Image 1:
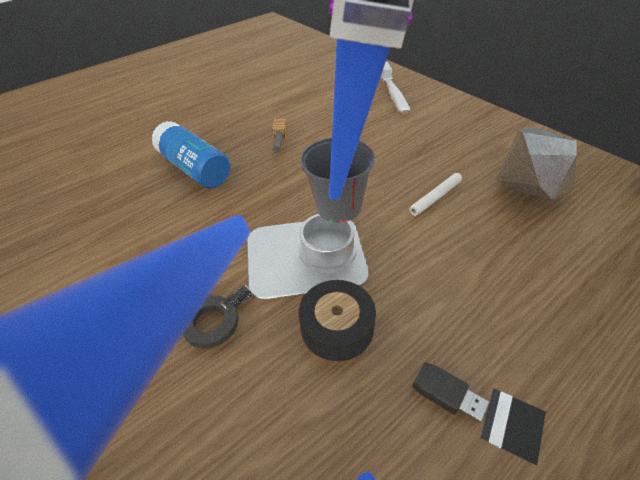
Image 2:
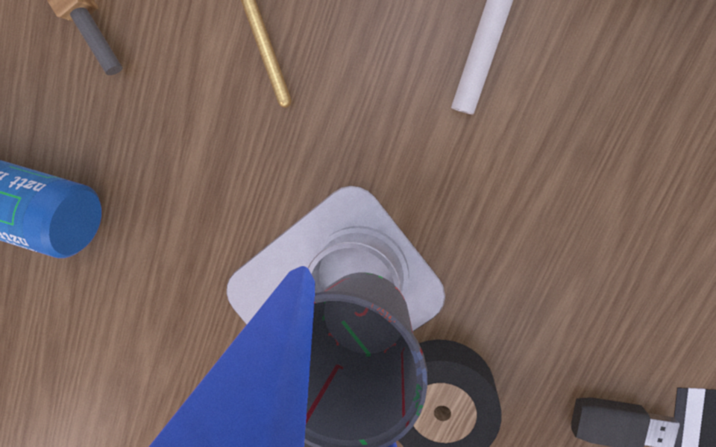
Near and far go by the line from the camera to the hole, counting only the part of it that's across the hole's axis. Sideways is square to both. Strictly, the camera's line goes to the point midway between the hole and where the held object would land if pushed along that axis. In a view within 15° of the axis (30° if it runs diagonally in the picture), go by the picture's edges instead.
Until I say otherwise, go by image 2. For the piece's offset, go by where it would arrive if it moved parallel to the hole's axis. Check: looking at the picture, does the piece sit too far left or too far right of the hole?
Too far right
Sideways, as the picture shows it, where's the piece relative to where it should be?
Too far right
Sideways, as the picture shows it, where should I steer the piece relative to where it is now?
Further left
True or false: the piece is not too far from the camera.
True
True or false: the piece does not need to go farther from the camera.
False
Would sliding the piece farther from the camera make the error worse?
No
